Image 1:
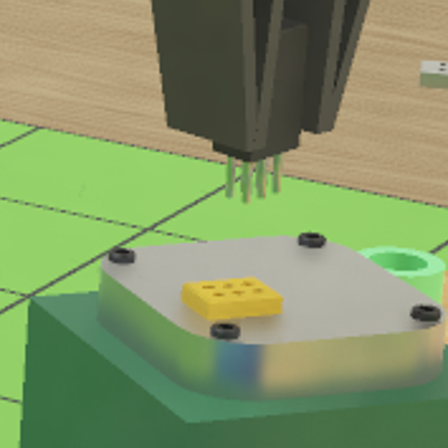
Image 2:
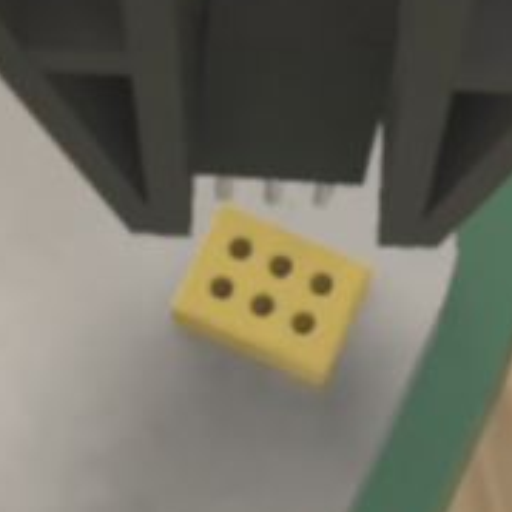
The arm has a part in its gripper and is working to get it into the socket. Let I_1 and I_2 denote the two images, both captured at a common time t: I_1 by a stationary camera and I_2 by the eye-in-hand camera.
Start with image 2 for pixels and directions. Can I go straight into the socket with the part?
Not yet. Tilt the part's upper end 3° left, pivoting on its tip. Twist it 22° clockwise, as seen from its upper end. Move the part 2.3 mm toward the camera. Then guide it straight in.
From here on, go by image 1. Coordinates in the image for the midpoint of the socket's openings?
(232, 288)
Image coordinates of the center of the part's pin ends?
(252, 194)
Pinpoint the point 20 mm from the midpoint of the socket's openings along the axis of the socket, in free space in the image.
(242, 172)
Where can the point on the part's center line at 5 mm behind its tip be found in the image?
(254, 165)
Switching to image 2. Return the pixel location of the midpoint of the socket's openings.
(271, 285)
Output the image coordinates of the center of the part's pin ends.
(274, 173)
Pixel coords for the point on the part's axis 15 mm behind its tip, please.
(289, 79)
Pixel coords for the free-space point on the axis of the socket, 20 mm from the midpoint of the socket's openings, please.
(275, 186)
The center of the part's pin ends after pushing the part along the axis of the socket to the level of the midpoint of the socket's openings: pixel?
(271, 257)
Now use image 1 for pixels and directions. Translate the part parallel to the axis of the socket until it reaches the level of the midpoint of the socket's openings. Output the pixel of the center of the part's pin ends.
(244, 292)
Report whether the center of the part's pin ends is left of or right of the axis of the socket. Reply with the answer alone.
right
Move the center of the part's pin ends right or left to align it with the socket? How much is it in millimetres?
1.9 mm left
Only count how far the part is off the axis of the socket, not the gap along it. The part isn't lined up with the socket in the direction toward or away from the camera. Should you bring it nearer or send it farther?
Farther
